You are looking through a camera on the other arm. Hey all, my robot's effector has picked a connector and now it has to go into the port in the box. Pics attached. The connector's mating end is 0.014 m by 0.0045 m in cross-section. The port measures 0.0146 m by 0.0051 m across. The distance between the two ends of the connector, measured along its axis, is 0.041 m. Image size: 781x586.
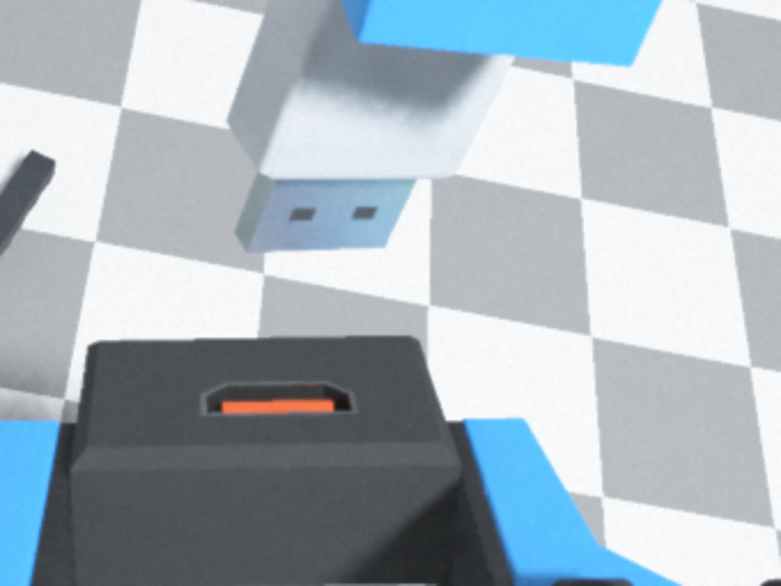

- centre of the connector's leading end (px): (305, 235)
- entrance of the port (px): (277, 398)
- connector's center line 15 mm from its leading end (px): (367, 92)
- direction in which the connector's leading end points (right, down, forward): [-0.28, 0.79, 0.54]
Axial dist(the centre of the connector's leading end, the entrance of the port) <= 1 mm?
no
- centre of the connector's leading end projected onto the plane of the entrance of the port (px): (300, 460)
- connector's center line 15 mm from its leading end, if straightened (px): (309, 70)
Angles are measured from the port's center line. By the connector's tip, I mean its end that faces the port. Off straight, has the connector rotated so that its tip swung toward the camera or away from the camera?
Away from the camera
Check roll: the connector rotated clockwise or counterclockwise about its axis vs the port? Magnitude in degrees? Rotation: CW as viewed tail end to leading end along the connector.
counterclockwise, 24°
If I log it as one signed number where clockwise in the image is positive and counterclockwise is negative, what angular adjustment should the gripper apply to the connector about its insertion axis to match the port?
24°
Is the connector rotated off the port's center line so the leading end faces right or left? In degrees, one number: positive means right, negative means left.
-18
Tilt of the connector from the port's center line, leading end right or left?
left
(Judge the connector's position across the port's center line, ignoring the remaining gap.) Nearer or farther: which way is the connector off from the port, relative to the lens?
Nearer
